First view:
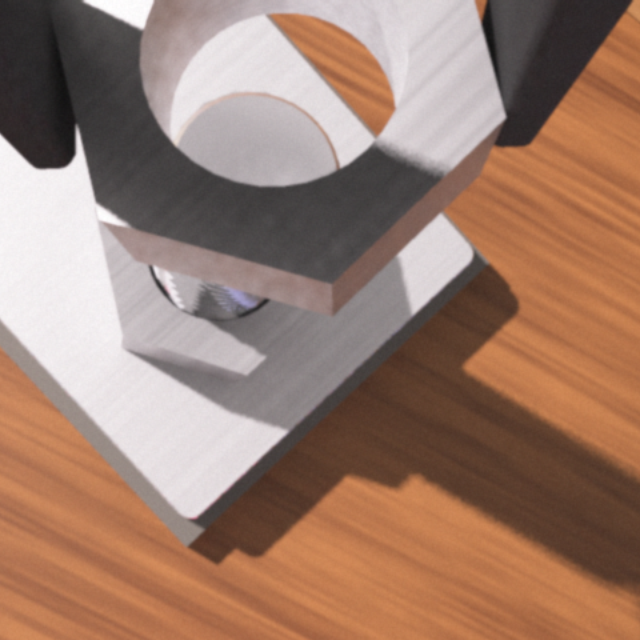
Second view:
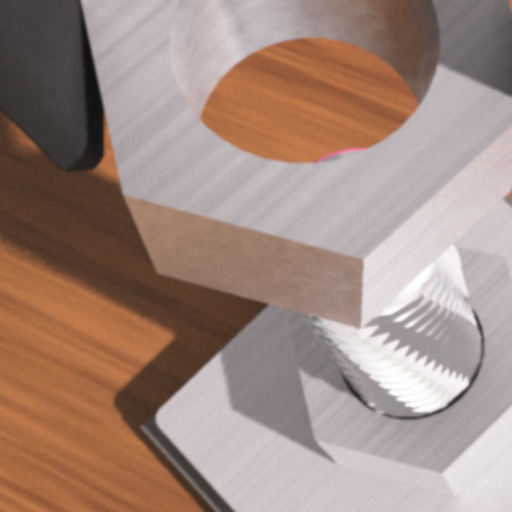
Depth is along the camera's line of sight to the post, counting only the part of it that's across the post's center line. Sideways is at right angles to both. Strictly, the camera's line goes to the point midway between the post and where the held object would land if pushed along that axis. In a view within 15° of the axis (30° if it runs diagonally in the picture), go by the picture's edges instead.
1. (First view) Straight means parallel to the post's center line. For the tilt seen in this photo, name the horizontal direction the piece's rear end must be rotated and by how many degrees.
Right, 10°
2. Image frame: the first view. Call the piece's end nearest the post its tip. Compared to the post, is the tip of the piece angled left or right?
Right.
